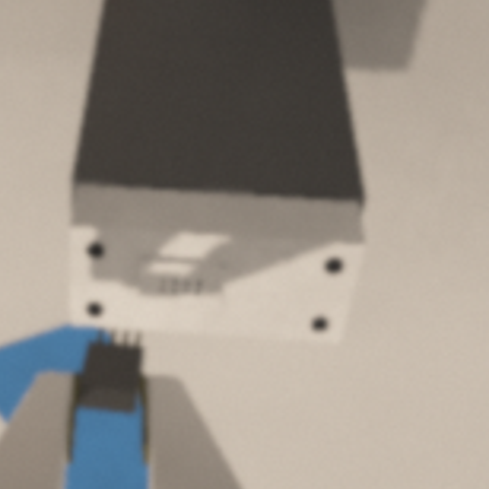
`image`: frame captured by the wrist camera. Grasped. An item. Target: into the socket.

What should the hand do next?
Swing the item's rear end 4 degrees right and 5 degrees to the far side, pivoting on its tip. Shift the item 11.8 mm right. Then push it straight in.

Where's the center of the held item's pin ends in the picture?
(120, 335)

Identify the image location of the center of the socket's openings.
(180, 287)

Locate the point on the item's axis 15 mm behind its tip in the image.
(109, 384)

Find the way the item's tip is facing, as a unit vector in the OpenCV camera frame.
[0.14, -0.67, 0.73]

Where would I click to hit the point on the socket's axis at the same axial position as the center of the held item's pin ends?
(178, 341)

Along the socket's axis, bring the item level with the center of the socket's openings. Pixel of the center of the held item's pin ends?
(125, 282)

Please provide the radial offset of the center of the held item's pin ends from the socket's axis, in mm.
11.8 mm
